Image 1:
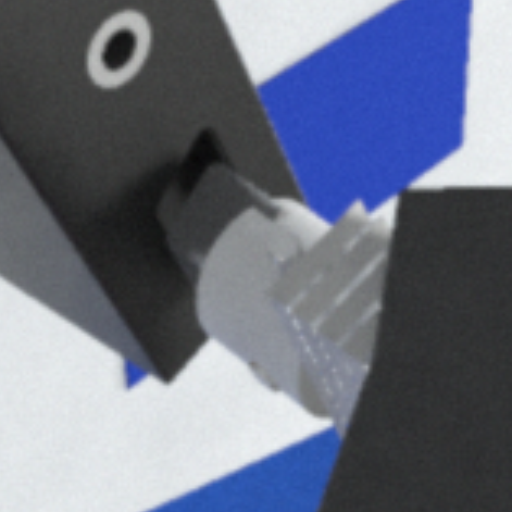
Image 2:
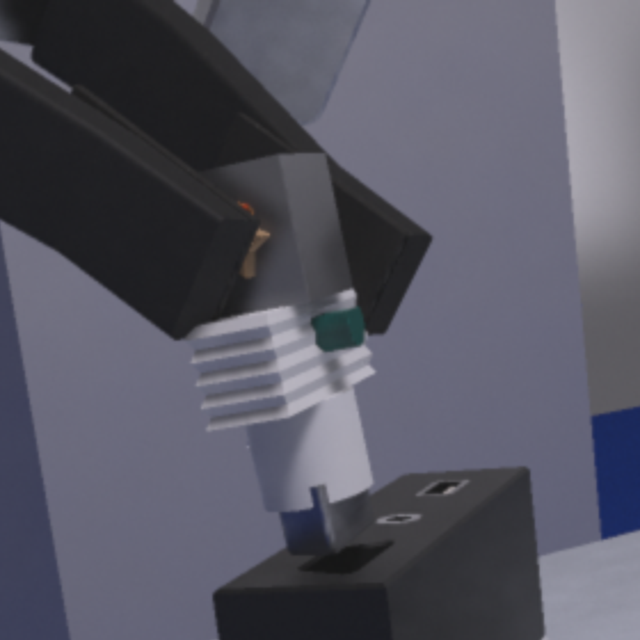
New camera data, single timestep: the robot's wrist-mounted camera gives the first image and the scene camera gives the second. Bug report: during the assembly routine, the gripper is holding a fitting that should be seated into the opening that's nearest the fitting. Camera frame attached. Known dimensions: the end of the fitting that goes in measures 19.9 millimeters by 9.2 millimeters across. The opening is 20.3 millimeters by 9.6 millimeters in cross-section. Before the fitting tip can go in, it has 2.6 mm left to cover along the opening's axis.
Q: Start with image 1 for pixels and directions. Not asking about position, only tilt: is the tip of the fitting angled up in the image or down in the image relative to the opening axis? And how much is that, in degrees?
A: Up, 5 deg
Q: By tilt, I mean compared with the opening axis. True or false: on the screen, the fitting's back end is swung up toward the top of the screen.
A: False
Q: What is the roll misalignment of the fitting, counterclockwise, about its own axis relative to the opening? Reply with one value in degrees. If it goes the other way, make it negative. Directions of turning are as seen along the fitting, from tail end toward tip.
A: 1
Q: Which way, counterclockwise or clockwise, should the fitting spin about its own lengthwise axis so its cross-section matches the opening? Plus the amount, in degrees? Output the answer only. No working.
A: Clockwise, 1 deg
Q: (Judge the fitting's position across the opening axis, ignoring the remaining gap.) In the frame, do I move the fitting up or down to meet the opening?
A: up
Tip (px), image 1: (211, 237)
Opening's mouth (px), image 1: (207, 214)
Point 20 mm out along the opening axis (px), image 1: (349, 297)
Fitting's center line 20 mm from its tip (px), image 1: (346, 338)
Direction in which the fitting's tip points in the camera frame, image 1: [-0.76, -0.50, 0.41]
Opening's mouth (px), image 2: (343, 557)
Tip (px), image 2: (329, 540)
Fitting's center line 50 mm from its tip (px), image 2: (254, 204)
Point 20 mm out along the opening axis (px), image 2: (327, 425)
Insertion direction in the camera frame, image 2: [0.11, 0.97, 0.22]
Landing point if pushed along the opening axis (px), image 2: (331, 557)
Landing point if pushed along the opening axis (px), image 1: (193, 227)
